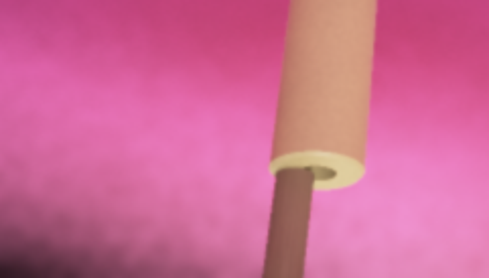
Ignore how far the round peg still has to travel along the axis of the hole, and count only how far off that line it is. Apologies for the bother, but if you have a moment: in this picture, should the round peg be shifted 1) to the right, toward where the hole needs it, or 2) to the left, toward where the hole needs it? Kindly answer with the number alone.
1
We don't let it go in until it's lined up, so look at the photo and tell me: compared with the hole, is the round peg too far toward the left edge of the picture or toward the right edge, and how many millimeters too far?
Toward the left edge, 3 mm
